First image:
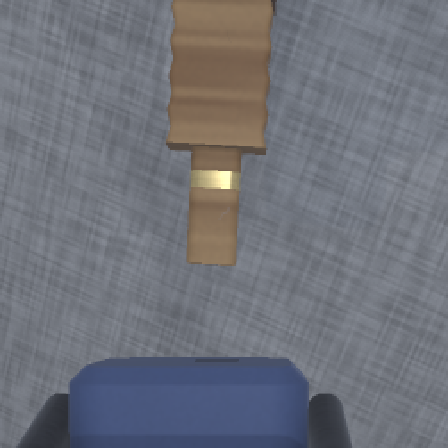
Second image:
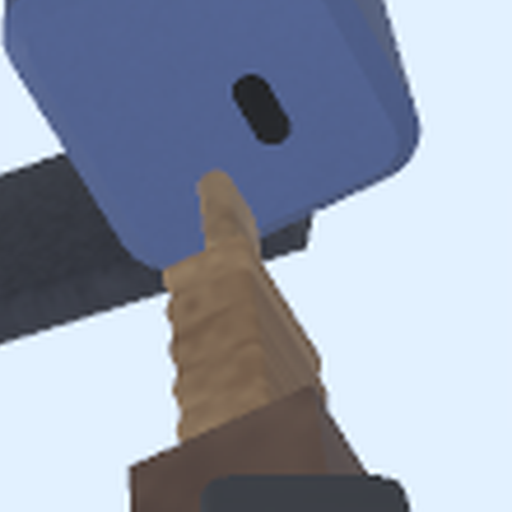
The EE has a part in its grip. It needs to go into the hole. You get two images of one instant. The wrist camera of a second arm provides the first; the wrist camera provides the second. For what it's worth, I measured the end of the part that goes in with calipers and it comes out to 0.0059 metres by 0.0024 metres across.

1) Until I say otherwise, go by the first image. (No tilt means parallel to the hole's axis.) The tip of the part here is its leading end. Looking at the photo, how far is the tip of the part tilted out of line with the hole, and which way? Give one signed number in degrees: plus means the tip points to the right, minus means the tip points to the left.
-3°

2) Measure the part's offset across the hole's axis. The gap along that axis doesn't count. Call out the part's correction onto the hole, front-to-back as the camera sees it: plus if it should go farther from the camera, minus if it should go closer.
+3.3 mm

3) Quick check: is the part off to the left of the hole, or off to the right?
It's off to the left.

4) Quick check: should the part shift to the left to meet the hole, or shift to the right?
It should shift to the right.
